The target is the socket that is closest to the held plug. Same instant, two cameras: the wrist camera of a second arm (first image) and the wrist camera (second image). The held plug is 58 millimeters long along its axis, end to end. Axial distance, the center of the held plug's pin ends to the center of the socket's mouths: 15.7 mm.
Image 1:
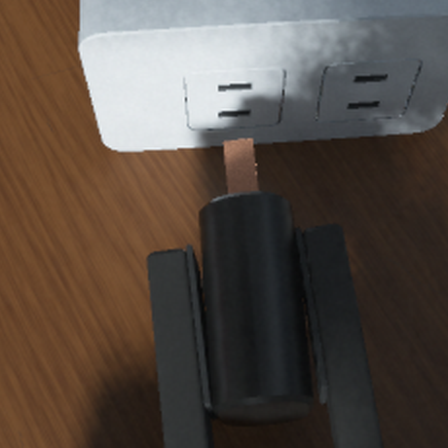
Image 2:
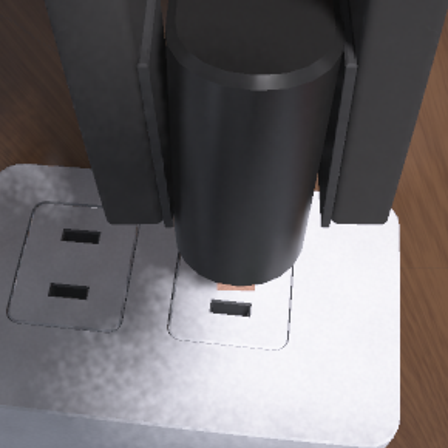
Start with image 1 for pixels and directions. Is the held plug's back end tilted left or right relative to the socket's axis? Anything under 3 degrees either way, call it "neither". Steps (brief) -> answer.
Leading end at [240, 153]
50 mm back along its center line: [261, 376]
If it were straight, that would be at [256, 377]
The difference has a component of 4.6 px right
At about 5.02 px/mm, that's 4.6 / 5.02 = 0.9 mm
Its back end leans asin(0.9 / 50) = 1° that way, so its leading end points left
Answer: neither
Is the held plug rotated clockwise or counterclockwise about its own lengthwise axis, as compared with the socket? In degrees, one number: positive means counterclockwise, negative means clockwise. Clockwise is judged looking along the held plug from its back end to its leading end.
+5
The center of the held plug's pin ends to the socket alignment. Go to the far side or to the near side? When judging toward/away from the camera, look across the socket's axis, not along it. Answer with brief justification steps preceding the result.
Image 1: leading end at [240, 153], socket at [234, 100]
Image 2: leading end at [236, 255], socket at [233, 279]
Let g be the gap along the axis, d the offset away from image 1's camera, and s the offset to the right in image 1
s ≈ 0.2 mm
In image 1 it looks 11.6 mm out along the axis: 0.88 g + 0.48 d = 11.6
In image 2 it looks 4.0 mm out along the axis: 0.5 g + 0.86 d - 0.04 s = 4.0
Solving: g = 15.6 mm, d = -4.4 mm
Answer: Far side
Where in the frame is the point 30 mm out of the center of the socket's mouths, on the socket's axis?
[244, 220]
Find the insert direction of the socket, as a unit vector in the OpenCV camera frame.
[-0.03, -0.85, 0.52]
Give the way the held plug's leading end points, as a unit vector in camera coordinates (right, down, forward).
[-0.05, -0.85, 0.52]
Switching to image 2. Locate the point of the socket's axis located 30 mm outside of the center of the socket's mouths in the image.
[243, 185]
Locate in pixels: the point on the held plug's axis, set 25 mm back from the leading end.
[242, 165]
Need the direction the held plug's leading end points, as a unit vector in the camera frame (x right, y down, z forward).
[-0.05, 0.41, 0.91]
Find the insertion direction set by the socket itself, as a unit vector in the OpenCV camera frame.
[-0.07, 0.41, 0.91]
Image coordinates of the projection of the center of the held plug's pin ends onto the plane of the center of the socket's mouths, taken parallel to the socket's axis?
[231, 299]
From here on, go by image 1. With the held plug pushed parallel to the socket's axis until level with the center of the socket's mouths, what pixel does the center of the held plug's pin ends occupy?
[234, 91]
